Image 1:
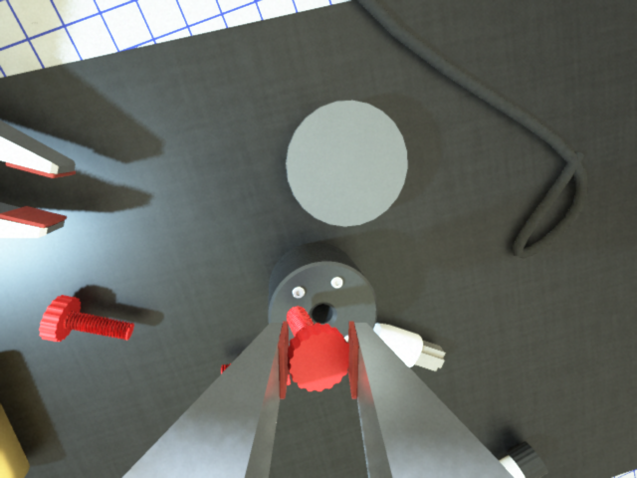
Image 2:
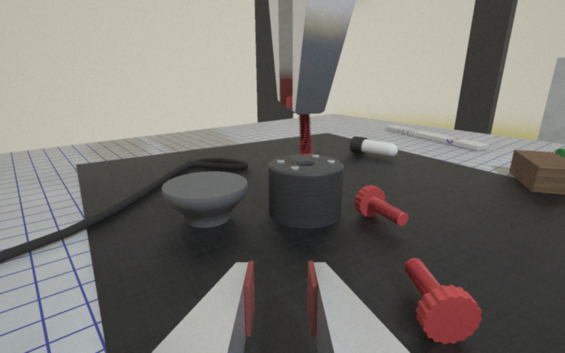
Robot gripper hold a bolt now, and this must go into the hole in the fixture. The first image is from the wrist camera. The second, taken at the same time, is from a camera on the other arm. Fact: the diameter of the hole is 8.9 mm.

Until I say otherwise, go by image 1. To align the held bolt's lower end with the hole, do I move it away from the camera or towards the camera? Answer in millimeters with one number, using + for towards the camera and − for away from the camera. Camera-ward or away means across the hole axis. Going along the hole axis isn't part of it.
-7.1
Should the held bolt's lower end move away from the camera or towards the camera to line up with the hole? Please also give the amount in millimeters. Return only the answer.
away, 7.1 mm
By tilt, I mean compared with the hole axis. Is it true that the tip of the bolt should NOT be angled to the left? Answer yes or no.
yes
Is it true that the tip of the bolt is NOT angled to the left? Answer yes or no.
no
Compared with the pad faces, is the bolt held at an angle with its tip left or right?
left
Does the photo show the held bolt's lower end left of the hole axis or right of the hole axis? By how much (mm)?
left, 10.1 mm
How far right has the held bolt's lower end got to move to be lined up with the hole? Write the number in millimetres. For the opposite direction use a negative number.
10.1
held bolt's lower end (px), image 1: (296, 315)
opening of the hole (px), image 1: (322, 315)
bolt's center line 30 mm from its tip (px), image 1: (319, 359)
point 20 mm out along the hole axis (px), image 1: (331, 340)
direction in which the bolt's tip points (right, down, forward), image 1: [-0.29, -0.22, 0.93]
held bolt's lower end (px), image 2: (306, 154)
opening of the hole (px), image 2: (305, 163)
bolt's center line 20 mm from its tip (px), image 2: (304, 118)
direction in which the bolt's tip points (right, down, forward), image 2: [0.06, 0.98, 0.17]
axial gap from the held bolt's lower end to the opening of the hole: 8.7 mm
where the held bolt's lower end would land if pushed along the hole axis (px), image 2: (305, 169)
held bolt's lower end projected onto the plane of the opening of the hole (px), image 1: (294, 306)
